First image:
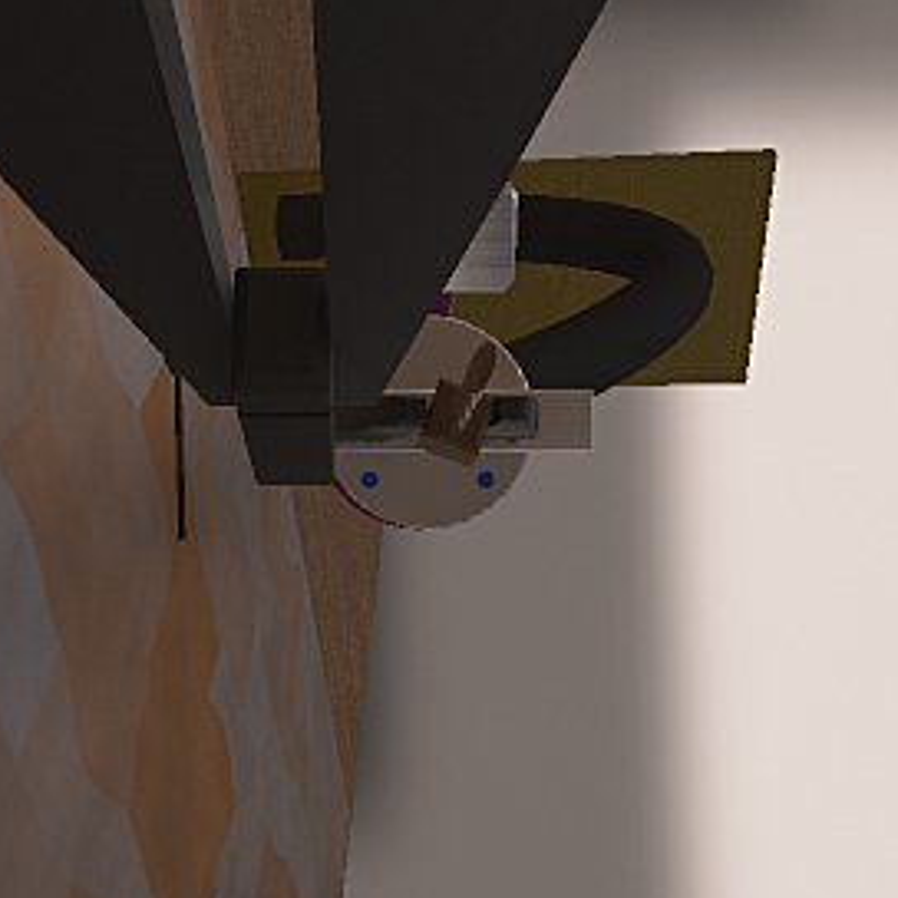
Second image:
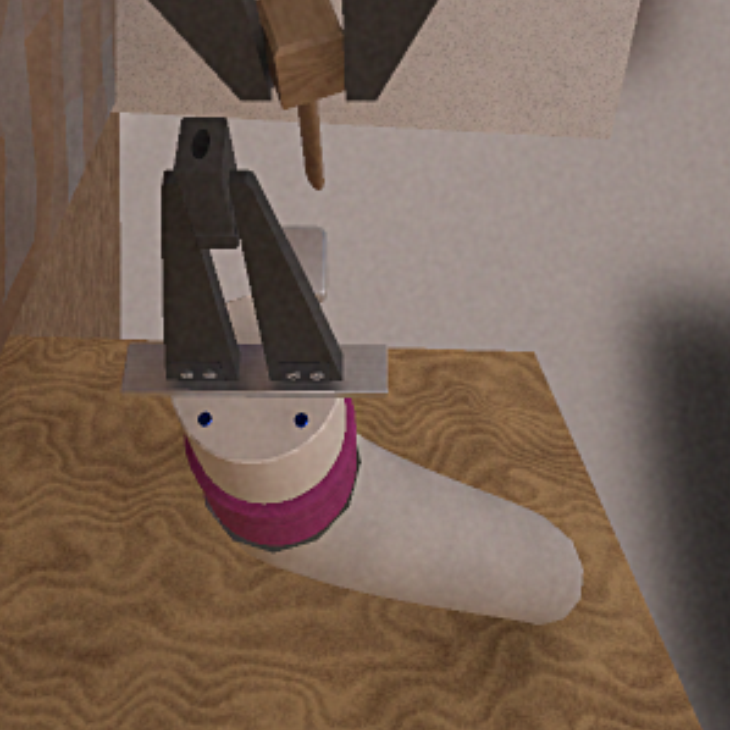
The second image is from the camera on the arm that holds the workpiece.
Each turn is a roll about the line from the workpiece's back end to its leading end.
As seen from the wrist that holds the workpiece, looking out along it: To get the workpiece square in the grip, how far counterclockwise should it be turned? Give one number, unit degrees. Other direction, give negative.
-20

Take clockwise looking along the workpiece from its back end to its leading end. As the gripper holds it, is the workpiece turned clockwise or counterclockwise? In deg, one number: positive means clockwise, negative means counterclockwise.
-20

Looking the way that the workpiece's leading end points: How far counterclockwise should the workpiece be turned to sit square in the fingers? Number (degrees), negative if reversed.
-20

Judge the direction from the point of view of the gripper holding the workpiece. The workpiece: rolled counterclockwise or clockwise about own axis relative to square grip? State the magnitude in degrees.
Counterclockwise, 20°
